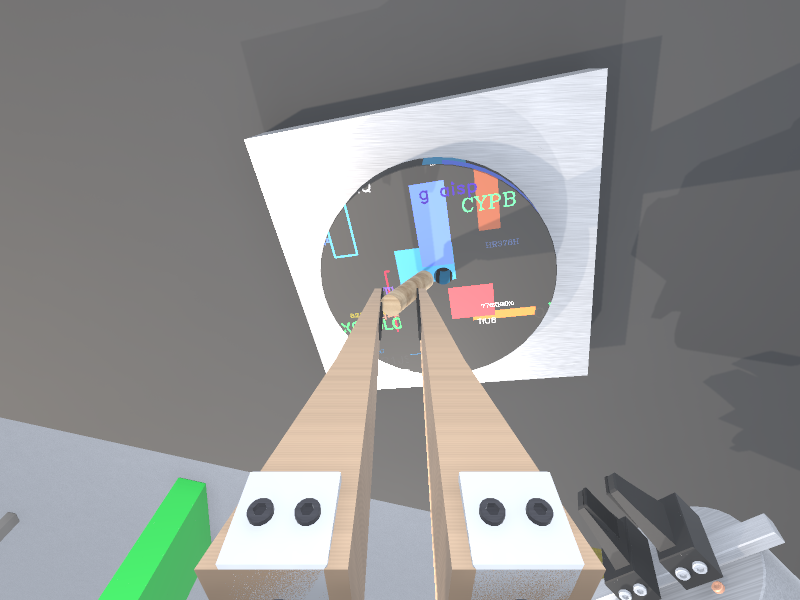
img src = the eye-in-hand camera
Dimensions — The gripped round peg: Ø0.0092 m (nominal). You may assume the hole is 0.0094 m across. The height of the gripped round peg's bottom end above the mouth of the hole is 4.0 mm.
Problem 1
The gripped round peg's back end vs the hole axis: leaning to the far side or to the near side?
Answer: near side
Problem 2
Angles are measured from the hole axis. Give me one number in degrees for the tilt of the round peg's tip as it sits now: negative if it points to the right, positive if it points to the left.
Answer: -19°
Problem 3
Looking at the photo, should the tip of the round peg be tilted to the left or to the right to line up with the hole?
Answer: To the left.
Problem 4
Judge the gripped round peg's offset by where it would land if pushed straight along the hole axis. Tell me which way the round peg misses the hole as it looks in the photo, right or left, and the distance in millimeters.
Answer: Left, 9.0 millimeters
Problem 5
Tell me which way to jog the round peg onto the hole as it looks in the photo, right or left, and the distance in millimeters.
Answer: Right, 9.0 millimeters
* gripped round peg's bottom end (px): x=424, y=279
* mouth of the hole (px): x=443, y=276
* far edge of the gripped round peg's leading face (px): x=423, y=288
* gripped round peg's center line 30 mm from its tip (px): x=399, y=298
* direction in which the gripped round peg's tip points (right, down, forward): [0.41, -0.32, 0.85]
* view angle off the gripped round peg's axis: 27°
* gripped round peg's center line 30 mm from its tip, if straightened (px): x=421, y=311
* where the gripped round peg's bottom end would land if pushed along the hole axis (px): x=425, y=275
